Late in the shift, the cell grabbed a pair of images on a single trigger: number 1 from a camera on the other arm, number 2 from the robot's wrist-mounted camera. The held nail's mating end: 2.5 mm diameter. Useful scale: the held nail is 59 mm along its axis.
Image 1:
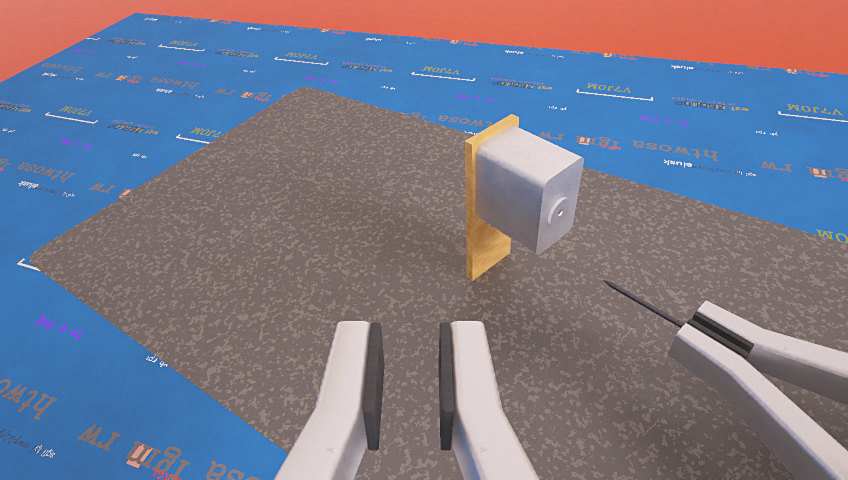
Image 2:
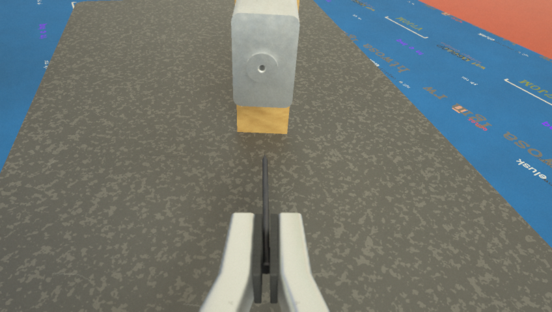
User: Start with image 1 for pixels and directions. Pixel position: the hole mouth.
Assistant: x=560, y=212

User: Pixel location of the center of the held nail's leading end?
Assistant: x=603, y=280

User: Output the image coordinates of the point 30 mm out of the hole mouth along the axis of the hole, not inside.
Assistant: x=615, y=243

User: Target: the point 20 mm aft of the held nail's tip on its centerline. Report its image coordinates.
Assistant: x=641, y=301

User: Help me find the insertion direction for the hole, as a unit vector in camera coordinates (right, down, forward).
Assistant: [-0.66, -0.48, 0.57]

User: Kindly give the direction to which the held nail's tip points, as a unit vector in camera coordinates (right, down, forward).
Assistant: [-0.69, -0.47, 0.55]

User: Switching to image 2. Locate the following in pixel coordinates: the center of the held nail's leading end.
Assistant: x=264, y=154

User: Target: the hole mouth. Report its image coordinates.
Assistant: x=261, y=68

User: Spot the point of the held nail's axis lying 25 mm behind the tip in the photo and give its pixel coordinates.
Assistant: x=265, y=195

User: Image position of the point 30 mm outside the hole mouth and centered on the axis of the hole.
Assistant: x=259, y=104

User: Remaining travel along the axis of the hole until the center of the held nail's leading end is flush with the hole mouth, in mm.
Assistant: 27.4 mm

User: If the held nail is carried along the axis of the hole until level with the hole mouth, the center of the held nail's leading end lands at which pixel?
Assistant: x=266, y=120

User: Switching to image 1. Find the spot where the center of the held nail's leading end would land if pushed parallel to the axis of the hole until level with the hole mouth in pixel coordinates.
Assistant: x=557, y=252

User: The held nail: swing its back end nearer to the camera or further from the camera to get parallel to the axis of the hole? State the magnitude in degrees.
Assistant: 2° nearer

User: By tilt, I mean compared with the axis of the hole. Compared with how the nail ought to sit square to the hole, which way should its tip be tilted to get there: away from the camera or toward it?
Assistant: Away from the camera

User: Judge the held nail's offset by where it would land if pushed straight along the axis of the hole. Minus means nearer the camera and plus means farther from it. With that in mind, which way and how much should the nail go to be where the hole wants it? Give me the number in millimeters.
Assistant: -23.0 mm

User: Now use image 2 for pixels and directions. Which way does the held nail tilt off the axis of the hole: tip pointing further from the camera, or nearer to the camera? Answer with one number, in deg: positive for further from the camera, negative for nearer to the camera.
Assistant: 0

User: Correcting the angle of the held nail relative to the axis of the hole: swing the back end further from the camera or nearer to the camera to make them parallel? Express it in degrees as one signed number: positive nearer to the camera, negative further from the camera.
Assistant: 0
